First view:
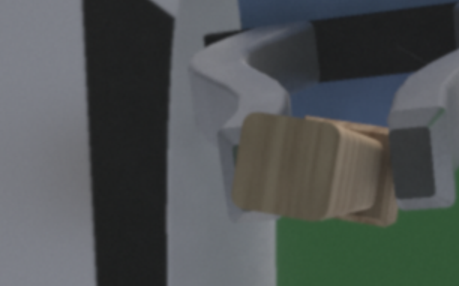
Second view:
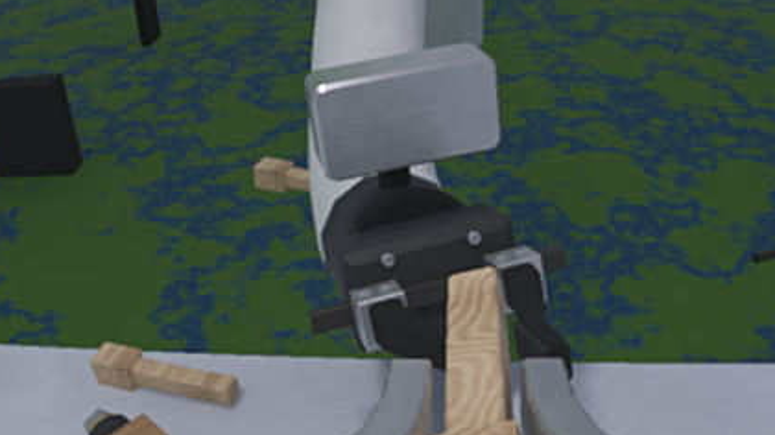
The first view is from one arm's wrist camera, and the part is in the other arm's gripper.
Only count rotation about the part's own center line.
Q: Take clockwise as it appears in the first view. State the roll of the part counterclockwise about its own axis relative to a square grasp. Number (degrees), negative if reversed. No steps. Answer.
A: -14
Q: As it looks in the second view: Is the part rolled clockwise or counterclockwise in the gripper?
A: Counterclockwise
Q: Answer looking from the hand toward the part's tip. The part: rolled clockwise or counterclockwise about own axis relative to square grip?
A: Counterclockwise
